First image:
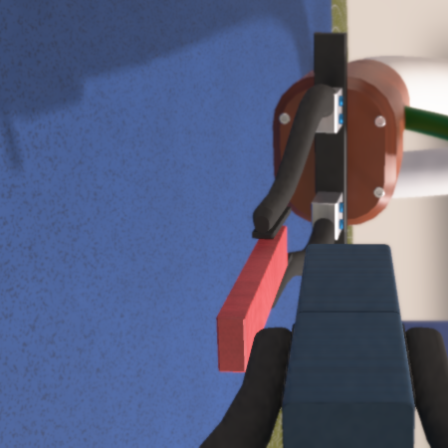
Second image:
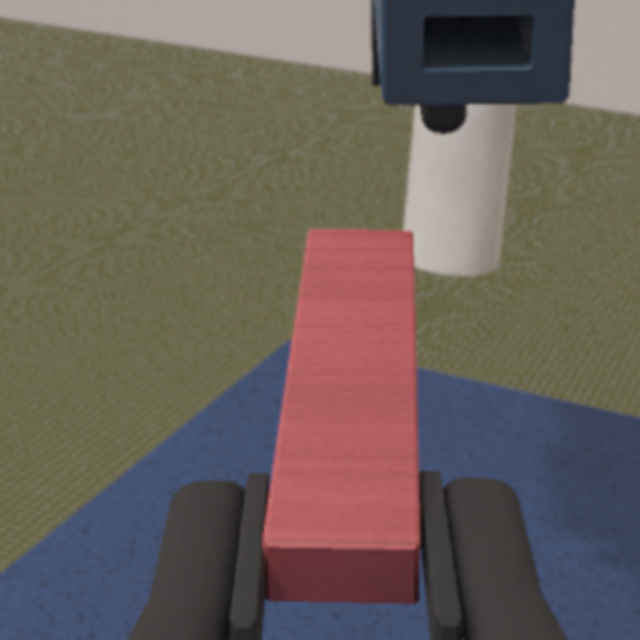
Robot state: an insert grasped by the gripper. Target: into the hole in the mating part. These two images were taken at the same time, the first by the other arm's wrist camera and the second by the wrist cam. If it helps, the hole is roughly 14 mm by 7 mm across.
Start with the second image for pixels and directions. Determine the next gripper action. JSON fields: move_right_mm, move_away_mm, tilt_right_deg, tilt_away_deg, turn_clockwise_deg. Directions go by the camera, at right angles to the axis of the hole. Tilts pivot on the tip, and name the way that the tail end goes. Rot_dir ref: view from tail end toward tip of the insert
{"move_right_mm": 18.6, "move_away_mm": -24.0, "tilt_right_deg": 2, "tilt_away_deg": 3, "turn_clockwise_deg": 0}
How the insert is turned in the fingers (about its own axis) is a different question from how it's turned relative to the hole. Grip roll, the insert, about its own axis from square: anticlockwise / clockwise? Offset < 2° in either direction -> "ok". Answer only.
ok
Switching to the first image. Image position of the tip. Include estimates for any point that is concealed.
[231, 345]
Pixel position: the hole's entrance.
[348, 297]
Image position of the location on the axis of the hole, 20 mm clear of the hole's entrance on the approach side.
[348, 259]
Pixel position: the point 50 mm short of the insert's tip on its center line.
[268, 263]
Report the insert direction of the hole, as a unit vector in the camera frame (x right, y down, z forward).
[0.00, 0.25, -0.97]
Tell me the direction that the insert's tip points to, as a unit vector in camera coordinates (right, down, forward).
[-0.05, 0.21, -0.98]
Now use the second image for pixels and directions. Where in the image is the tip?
[361, 251]
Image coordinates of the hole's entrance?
[477, 43]
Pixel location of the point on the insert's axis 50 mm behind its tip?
[347, 469]
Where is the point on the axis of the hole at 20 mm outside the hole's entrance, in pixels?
[494, 101]
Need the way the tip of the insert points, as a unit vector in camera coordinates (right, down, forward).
[0.05, -0.34, 0.94]
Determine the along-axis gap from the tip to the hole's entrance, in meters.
0.0069 m
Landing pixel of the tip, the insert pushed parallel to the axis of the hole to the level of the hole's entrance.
[360, 227]
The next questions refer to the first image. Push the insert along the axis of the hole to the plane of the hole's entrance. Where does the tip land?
[226, 362]
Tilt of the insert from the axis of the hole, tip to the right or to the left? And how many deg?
left, 3°
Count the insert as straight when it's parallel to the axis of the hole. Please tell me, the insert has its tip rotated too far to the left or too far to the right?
Too far to the left.
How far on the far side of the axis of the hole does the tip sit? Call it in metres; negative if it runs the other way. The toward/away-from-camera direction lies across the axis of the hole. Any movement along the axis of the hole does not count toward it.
0.0195
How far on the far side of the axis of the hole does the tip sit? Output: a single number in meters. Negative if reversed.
0.0195
